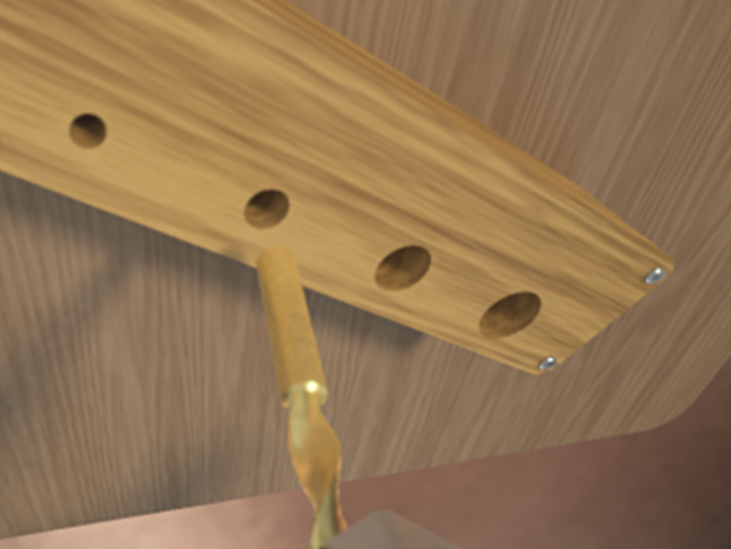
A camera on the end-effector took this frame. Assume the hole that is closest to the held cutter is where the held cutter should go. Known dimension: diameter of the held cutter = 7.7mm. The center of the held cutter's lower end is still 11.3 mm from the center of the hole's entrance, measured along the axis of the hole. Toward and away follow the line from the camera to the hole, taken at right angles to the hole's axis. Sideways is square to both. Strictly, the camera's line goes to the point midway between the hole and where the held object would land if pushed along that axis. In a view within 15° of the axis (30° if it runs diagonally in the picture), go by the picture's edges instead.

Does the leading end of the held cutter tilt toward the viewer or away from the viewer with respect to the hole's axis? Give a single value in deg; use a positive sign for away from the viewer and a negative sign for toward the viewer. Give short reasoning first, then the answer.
If it were straight, the held cutter would be seen about 41° from end-on
It's seen about 43° from end-on
Its rear end leans 43 - 41 = 2° away from the viewer, so its leading end points toward the viewer
So: -2

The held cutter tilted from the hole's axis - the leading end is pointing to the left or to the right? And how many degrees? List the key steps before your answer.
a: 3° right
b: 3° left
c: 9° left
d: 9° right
Leading end at (274, 258)
50 mm back along its center line: (323, 489)
If it were straight, that would be at (375, 469)
The difference has a component of 56.3 px to the left
At about 7.11 px/mm, that's 56.3 / 7.11 = 7.9 mm
Its rear end leans asin(7.9 / 50) = 9° that way, so its leading end points to the right
So: d

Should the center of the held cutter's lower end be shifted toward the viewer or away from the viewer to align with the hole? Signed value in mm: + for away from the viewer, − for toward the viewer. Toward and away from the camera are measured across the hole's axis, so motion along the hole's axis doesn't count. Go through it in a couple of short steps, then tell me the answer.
Leading end at (274, 258), hole at (266, 209)
Gap along the axis ≈ 11.3 mm
Pushed straight in, it lands at (259, 227)
Its miss has a component of 12.4 px away from the viewer
Scale that way ≈ 3.77 px/mm
Offset = 12.4 / 3.77 = 3.3 mm
So: -3.3
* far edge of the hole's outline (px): (274, 226)
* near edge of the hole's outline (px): (258, 192)
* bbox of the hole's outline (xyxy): [243, 188, 289, 229]
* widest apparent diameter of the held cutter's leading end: 31 px
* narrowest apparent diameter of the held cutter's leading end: 22 px
